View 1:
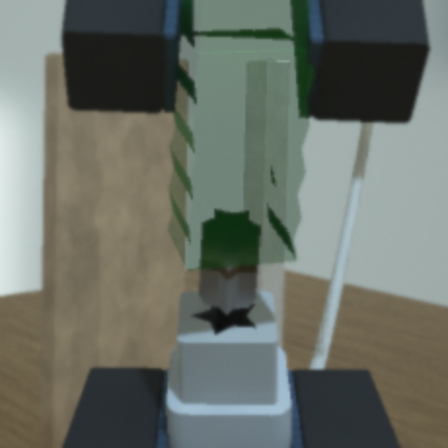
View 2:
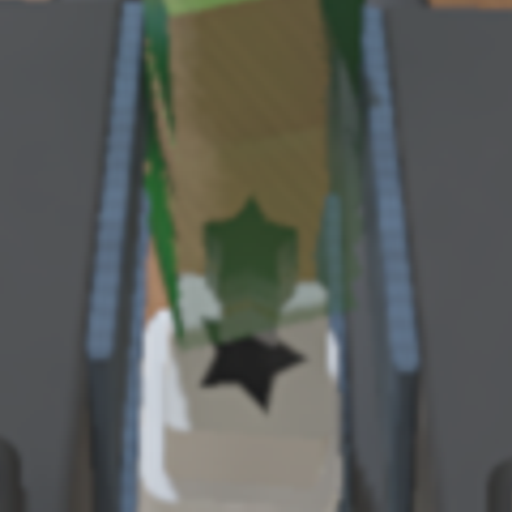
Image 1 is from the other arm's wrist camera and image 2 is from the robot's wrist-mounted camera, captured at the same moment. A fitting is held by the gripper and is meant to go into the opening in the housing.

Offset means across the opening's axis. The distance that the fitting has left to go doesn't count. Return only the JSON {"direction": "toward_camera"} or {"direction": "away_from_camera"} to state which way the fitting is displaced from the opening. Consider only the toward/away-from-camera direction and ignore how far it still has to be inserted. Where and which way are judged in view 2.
{"direction": "away_from_camera"}

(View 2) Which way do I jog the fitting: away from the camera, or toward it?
toward

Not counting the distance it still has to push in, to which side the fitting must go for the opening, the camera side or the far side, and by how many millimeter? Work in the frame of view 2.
To the camera side, 1.6 mm.

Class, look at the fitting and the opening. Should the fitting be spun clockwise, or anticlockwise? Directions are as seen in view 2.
clockwise

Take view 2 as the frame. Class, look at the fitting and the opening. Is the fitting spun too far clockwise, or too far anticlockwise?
anticlockwise

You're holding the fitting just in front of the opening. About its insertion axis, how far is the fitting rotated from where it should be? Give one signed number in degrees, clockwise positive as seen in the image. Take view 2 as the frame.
-15.8°

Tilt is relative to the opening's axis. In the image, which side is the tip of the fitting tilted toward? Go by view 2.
Right

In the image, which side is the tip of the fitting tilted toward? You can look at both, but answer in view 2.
Right

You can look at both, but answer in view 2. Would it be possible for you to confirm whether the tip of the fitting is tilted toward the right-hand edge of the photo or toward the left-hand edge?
It is tilted toward the right-hand edge.
